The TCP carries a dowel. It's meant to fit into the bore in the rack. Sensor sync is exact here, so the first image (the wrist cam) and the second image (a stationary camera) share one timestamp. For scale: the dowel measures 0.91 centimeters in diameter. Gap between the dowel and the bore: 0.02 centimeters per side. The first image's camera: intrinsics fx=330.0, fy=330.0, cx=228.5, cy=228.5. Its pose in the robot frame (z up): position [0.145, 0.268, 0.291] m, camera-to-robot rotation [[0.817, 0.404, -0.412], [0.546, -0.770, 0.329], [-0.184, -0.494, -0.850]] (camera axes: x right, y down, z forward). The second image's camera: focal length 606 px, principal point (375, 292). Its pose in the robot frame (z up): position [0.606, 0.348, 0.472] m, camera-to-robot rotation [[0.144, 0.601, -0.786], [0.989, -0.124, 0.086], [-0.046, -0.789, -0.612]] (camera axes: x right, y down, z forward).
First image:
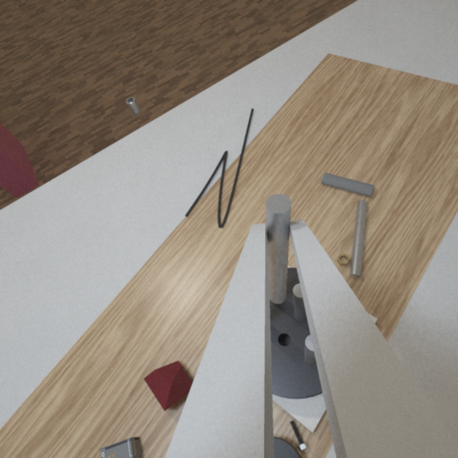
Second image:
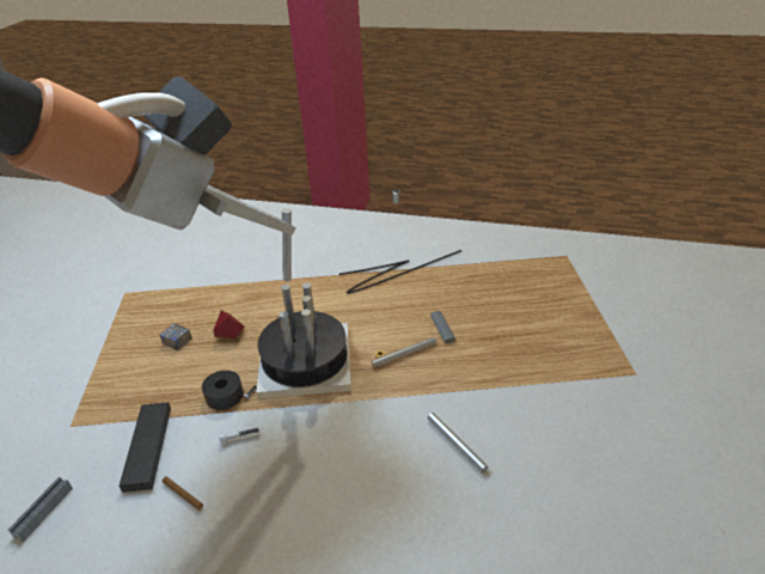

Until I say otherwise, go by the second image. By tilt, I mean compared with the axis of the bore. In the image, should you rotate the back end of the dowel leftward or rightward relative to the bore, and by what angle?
Leftward, 7°

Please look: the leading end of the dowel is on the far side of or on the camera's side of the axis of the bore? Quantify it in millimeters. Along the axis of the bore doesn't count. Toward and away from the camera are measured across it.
3.2 mm to the far side

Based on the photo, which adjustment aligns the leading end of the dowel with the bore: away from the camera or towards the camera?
Towards

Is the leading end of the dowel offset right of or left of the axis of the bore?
Right

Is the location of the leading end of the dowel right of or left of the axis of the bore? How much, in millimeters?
6.2 mm right

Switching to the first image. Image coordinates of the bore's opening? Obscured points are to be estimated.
(284, 339)

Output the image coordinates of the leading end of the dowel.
(277, 296)

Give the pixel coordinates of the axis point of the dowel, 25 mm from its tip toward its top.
(277, 274)

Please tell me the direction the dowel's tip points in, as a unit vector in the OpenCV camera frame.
[0.11, 0.59, 0.80]

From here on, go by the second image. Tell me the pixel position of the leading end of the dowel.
(287, 278)

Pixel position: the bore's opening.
(291, 340)

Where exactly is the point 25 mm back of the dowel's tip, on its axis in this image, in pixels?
(286, 258)

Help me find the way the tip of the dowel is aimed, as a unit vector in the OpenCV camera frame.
[-0.08, 0.80, 0.60]

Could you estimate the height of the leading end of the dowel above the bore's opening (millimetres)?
79.6

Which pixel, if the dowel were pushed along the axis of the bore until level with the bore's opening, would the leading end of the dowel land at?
(297, 337)

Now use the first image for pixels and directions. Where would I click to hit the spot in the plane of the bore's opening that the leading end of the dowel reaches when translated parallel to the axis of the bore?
(283, 330)
